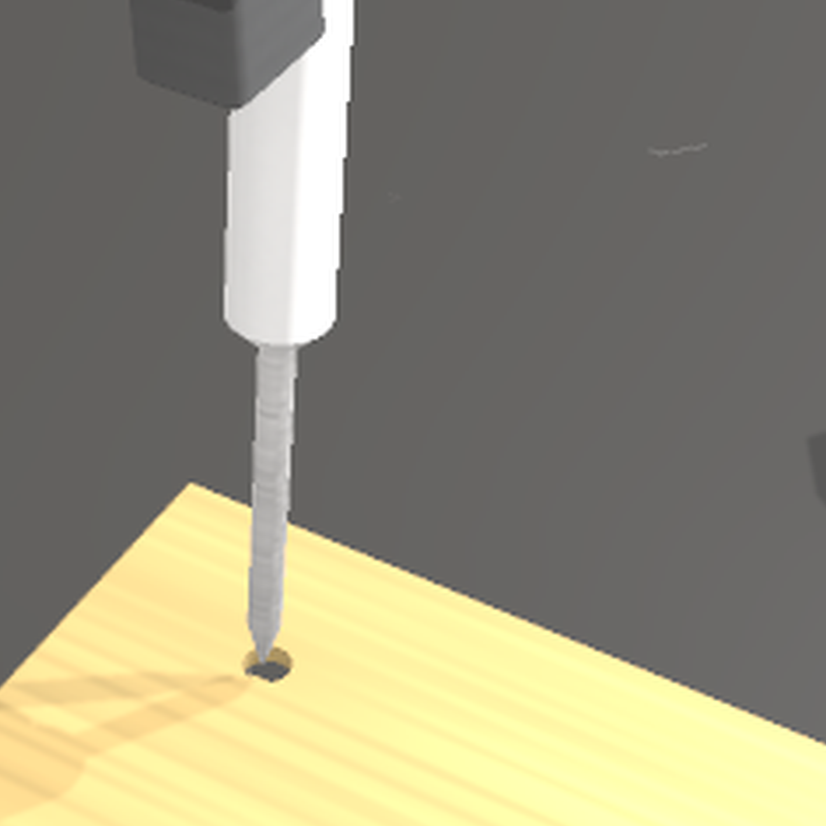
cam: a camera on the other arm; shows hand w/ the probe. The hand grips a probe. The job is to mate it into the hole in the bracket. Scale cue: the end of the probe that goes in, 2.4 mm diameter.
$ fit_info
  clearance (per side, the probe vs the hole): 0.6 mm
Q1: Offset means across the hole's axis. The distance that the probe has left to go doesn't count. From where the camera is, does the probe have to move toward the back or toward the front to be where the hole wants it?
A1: back
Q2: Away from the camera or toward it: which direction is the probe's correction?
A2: Away from the camera.
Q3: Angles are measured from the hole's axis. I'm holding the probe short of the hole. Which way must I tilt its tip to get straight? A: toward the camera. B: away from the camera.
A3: B
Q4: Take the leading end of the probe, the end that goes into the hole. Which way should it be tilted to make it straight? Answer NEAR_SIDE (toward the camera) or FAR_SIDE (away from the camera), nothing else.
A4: FAR_SIDE
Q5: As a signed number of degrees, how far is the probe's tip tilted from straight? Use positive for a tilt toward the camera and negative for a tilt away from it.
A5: +6°
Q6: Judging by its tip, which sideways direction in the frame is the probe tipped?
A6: Left
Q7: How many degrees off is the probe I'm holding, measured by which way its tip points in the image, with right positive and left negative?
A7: -3°
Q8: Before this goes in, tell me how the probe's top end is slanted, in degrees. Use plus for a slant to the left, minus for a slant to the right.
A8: -3°
